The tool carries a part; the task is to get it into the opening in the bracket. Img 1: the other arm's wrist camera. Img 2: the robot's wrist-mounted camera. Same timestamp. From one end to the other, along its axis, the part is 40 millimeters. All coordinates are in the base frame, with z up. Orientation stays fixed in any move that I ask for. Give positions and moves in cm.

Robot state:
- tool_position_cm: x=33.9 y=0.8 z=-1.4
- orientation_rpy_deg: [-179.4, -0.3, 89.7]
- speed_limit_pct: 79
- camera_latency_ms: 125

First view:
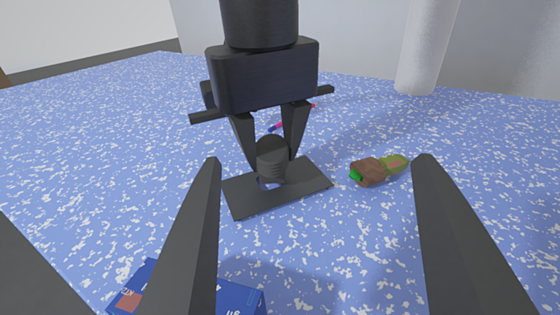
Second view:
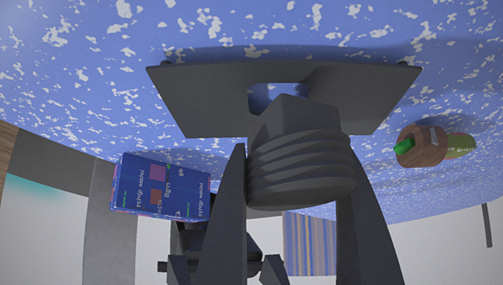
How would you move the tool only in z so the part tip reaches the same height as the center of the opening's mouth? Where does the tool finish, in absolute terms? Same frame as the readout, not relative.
x=33.9 y=0.8 z=-1.7
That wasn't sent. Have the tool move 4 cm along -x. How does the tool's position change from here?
x=-4.0 y=0.0 z=0.0
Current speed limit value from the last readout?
79%
